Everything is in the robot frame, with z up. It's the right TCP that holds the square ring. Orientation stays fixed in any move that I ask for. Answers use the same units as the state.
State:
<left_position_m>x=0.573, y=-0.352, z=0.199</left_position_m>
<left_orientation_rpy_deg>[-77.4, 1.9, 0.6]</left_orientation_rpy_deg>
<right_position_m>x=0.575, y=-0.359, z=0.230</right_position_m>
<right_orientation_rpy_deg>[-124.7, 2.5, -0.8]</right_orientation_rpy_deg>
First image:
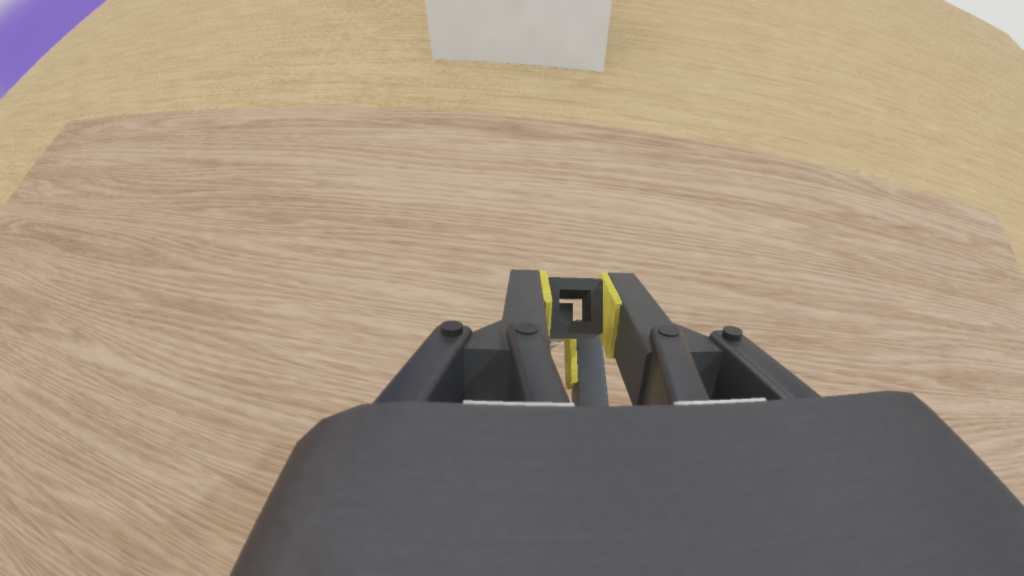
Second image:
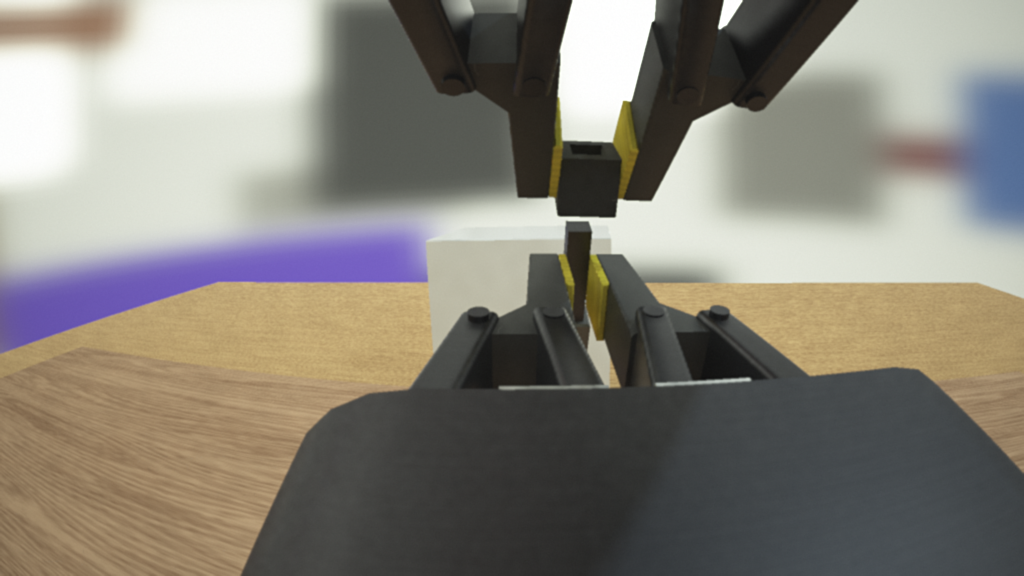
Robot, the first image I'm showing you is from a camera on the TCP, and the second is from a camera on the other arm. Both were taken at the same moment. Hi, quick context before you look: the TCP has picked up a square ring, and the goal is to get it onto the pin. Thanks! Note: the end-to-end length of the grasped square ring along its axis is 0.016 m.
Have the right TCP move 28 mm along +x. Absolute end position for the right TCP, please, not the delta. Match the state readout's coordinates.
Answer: x=0.603, y=-0.359, z=0.230
